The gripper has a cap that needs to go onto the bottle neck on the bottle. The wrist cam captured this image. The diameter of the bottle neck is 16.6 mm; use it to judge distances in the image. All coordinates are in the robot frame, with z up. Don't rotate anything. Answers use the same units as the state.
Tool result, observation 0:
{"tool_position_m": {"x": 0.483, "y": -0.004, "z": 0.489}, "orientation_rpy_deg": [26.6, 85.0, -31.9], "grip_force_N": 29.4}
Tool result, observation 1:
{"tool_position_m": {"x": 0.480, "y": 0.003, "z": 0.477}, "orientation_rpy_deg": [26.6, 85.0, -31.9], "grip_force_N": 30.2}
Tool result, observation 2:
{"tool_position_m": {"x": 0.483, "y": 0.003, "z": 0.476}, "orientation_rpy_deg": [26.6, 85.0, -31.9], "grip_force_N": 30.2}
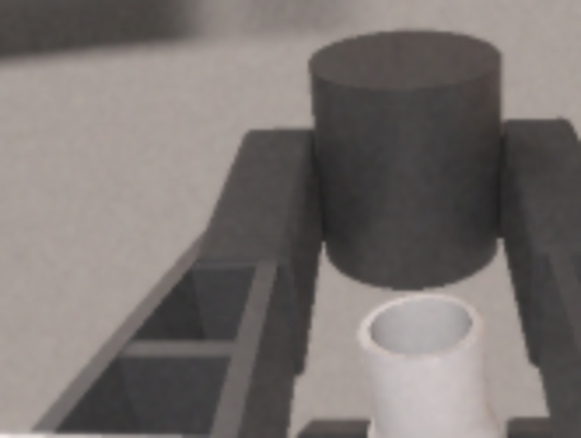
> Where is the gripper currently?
{"x": 0.483, "y": 0.003, "z": 0.476}
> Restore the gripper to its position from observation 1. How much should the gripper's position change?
{"x": -0.003, "y": 0.000, "z": 0.001}
